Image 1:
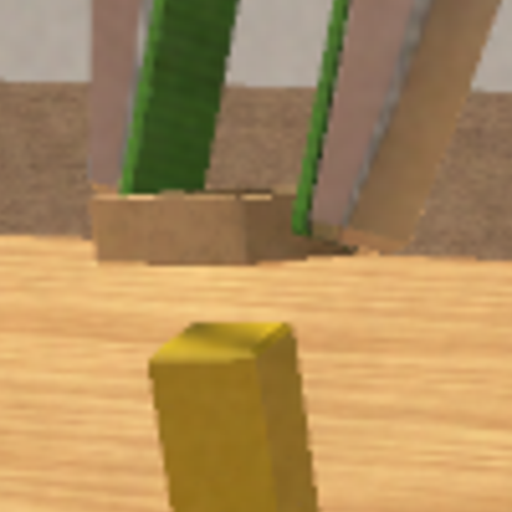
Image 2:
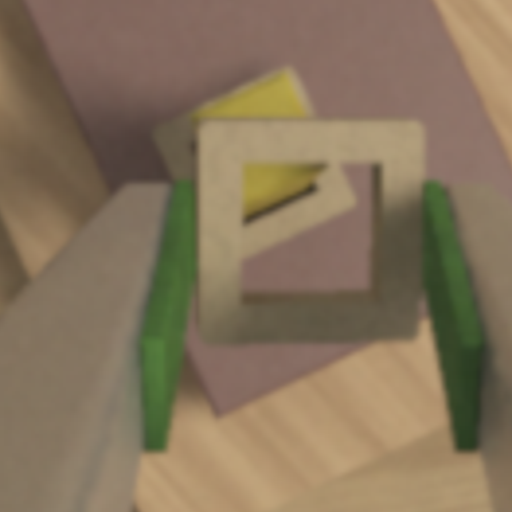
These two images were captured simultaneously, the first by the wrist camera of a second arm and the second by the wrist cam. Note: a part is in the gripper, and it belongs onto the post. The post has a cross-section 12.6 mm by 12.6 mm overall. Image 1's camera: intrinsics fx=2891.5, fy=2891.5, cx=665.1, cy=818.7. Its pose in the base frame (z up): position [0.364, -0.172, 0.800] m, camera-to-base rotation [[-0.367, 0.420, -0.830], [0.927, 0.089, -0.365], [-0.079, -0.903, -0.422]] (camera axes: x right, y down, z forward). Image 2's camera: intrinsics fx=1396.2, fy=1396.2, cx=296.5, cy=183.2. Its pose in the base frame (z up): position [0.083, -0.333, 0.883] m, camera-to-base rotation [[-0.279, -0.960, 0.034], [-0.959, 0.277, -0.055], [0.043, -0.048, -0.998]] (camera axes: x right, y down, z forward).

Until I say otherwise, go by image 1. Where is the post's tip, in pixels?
(220,336)

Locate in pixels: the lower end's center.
(247,257)

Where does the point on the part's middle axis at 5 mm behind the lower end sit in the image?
(243,211)

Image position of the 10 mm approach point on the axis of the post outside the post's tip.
(207,247)

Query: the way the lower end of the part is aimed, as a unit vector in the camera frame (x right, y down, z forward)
[0.04, 0.97, 0.25]

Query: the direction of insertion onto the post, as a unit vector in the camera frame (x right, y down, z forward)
[0.08, 0.90, 0.42]

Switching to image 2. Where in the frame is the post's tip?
(260,139)

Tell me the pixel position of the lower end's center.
(303,223)

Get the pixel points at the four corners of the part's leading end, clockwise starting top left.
(196,116), (411,116), (407,327), (195,331)

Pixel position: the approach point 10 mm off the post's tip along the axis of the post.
(261,132)

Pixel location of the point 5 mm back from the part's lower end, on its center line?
(309,230)

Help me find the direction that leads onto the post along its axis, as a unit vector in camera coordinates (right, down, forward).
[-0.04, 0.05, 1.00]

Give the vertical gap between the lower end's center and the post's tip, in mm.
6.0

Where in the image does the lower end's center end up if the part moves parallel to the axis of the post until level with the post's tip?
(301,224)

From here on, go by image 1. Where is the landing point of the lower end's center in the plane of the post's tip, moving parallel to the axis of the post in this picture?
(254,308)

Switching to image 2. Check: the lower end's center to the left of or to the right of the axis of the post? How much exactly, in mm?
4.9 mm right

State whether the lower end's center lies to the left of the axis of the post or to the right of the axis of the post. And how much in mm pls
4.9 mm right

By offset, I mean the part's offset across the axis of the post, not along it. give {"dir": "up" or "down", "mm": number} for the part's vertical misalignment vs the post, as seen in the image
{"dir": "down", "mm": 10.1}

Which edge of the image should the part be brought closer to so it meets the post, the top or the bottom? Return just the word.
top

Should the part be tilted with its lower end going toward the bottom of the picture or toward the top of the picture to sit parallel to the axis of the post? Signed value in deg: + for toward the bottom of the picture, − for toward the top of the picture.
10

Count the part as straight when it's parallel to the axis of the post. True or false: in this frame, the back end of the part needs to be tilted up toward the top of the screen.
True

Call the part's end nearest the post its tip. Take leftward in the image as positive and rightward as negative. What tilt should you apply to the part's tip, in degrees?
-5°

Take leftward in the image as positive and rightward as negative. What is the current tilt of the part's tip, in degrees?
5°

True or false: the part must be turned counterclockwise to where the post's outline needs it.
True

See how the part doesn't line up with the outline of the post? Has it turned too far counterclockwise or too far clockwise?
clockwise

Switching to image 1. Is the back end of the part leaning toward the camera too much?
No

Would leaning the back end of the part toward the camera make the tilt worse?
No

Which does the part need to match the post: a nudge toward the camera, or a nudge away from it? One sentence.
It needs a nudge toward the camera.
